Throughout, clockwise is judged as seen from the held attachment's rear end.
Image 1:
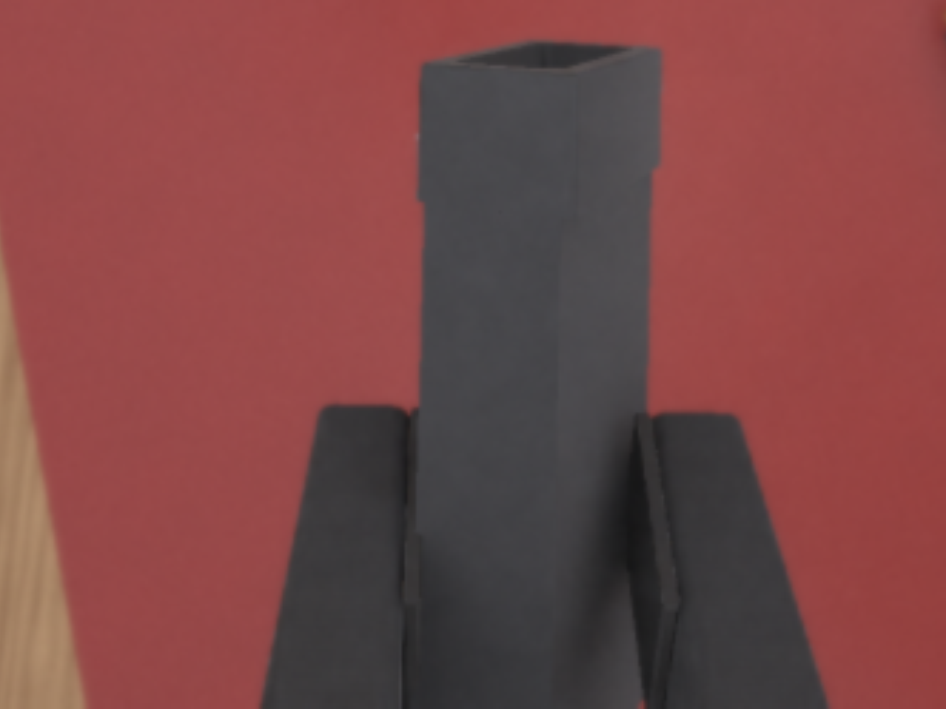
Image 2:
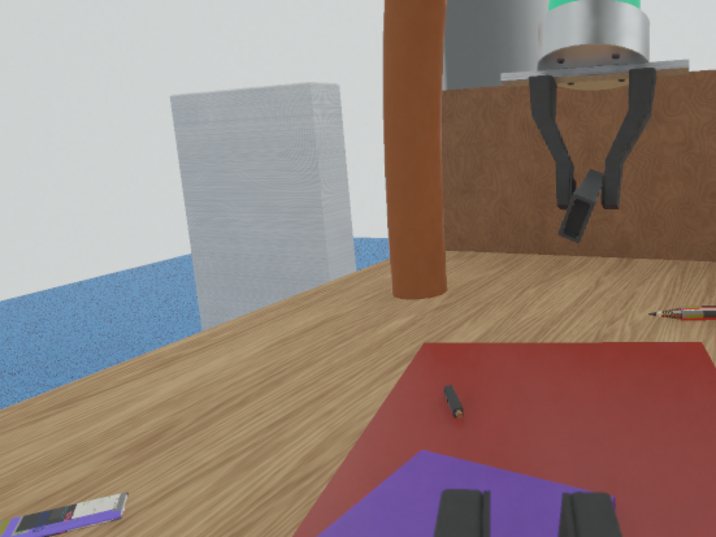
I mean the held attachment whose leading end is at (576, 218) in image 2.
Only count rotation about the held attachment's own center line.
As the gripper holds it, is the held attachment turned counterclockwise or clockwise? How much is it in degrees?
23.5 deg counterclockwise
